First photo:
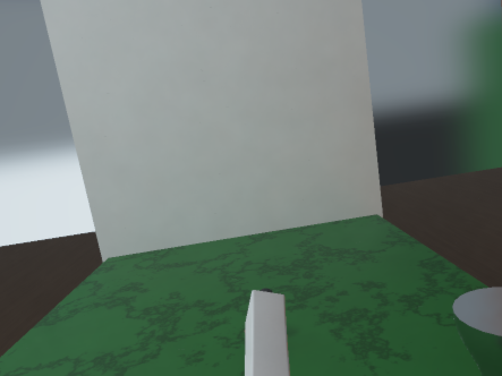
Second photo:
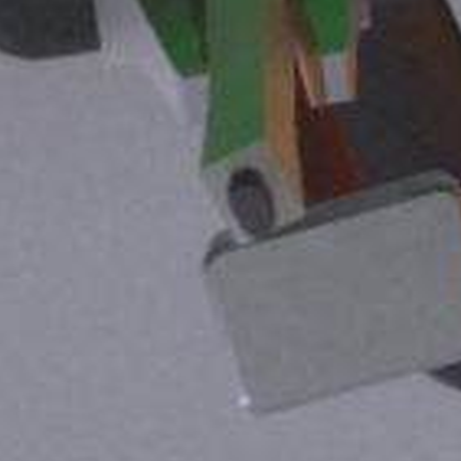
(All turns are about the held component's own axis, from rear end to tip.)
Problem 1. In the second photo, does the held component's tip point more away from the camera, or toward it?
Toward
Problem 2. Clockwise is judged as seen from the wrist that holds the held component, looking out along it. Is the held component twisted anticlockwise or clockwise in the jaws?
Clockwise
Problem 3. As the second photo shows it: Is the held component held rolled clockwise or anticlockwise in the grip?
Anticlockwise
